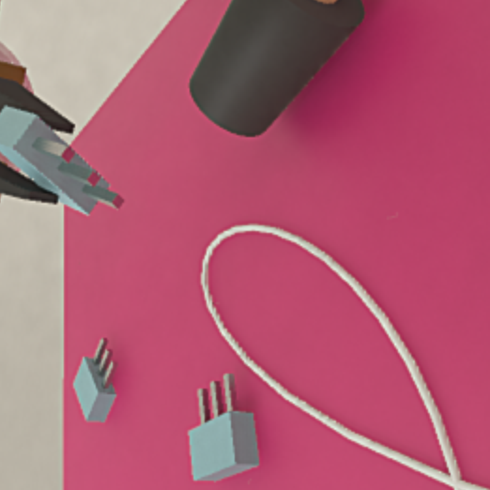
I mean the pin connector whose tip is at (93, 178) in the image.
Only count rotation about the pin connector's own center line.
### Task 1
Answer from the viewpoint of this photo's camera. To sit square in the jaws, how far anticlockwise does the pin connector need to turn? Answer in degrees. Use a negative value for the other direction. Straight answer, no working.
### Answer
28
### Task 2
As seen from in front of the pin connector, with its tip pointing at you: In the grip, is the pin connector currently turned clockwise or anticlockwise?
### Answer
clockwise
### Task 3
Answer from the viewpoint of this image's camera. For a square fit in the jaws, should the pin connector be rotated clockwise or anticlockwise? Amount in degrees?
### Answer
anticlockwise, 28 deg
